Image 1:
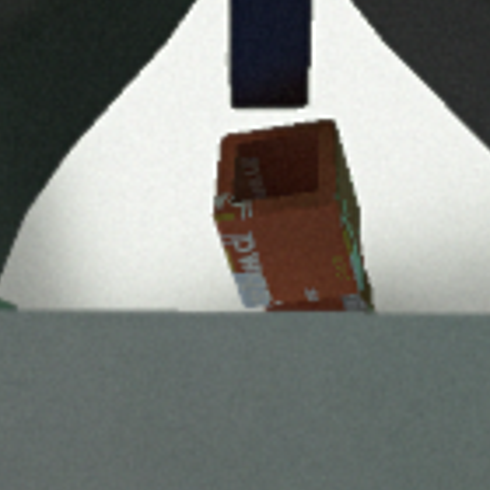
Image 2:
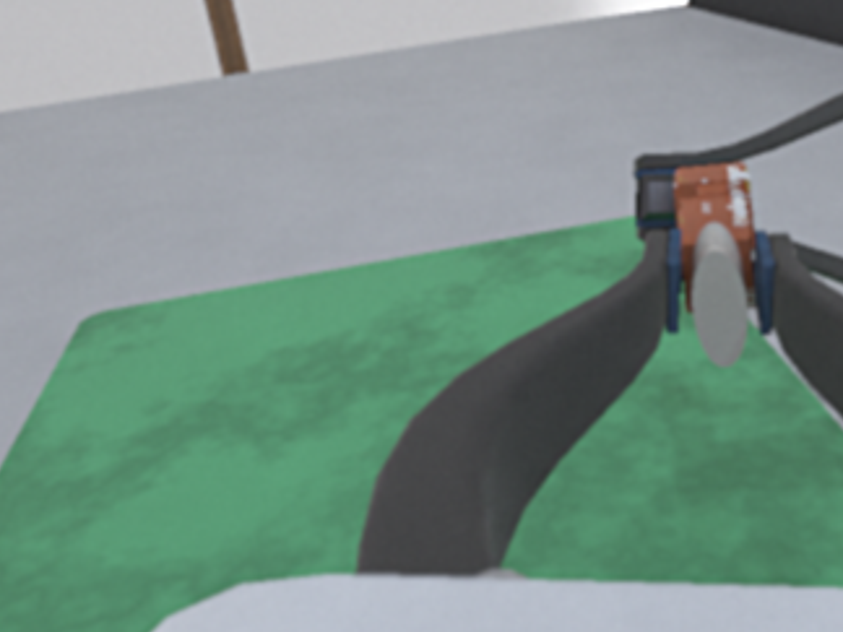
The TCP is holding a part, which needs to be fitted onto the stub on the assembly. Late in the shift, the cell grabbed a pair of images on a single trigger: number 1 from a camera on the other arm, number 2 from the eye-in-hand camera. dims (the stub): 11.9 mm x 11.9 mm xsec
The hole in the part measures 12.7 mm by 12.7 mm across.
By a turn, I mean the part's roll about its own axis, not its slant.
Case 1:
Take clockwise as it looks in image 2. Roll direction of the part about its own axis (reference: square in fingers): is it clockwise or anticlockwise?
anticlockwise

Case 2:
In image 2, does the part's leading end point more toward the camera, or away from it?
away

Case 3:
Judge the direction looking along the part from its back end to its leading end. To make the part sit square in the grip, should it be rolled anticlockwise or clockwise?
clockwise

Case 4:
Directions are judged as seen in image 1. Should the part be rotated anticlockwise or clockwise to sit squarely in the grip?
anticlockwise
